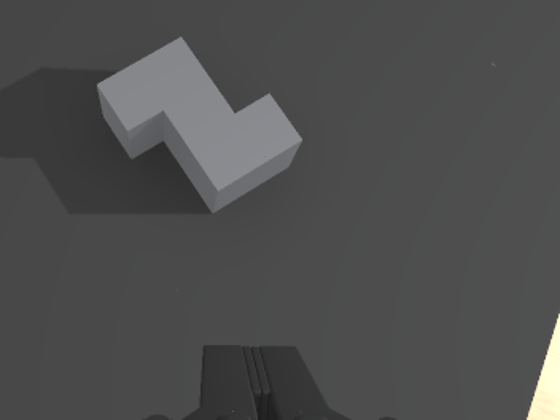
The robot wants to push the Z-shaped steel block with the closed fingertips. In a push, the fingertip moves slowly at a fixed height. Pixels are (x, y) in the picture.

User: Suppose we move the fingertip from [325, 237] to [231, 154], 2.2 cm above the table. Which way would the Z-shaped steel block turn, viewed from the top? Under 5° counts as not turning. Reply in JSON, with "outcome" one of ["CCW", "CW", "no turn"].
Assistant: {"outcome": "no turn"}
